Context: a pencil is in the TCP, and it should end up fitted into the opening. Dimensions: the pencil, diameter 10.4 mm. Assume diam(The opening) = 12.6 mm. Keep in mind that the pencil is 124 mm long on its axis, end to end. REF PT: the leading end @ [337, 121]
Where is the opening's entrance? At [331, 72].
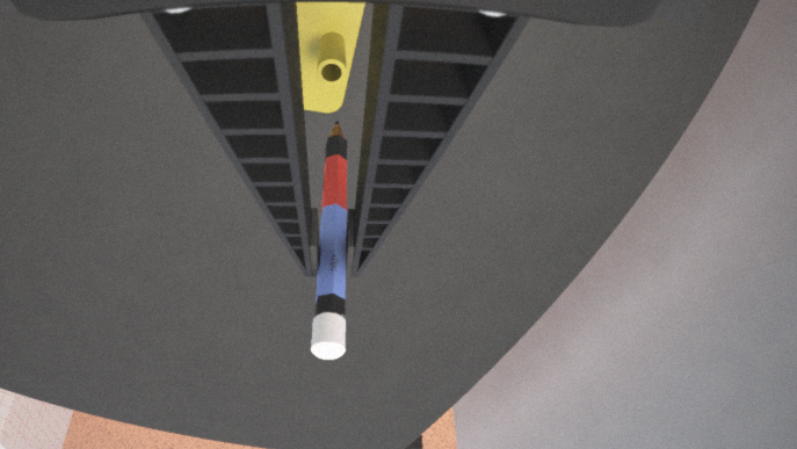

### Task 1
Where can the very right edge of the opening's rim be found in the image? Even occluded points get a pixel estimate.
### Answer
[341, 72]

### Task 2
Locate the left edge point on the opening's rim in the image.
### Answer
[321, 72]

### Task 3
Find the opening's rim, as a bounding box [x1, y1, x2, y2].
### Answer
[321, 63, 341, 81]

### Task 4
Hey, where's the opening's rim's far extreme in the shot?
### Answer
[331, 81]

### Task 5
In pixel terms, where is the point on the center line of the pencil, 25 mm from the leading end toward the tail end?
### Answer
[336, 152]

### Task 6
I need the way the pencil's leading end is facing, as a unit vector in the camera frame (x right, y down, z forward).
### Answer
[0.06, -0.73, 0.68]

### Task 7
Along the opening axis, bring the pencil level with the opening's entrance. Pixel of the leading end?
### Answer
[337, 63]

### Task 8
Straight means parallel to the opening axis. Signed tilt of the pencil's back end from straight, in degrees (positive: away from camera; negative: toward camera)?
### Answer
+3°

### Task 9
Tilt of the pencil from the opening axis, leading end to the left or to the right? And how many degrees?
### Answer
1° right

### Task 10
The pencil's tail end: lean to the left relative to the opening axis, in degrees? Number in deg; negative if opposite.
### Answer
1

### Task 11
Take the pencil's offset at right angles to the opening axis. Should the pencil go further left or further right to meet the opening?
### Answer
left

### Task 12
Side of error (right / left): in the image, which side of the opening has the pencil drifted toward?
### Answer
Right

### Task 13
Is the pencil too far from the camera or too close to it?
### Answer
Too close to the camera, by 6.4 mm.

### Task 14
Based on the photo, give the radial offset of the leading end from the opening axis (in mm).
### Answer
7.2
